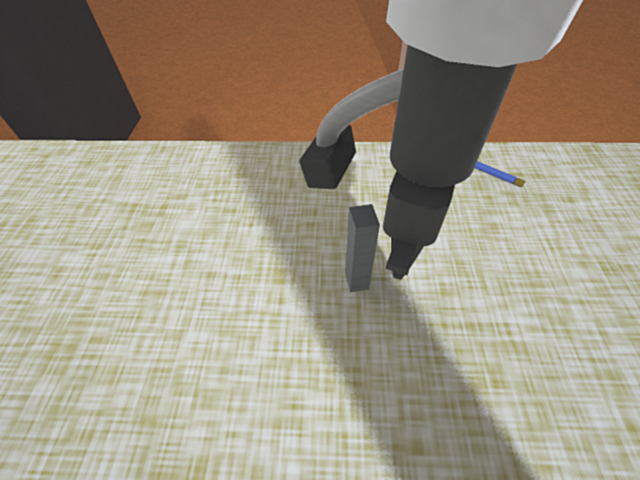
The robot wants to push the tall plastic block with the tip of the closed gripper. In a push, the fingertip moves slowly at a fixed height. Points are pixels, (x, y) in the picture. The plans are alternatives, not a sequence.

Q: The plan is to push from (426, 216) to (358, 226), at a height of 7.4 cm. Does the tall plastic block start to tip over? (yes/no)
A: yes

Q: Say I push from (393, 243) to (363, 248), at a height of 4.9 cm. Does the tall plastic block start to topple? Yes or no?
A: Yes
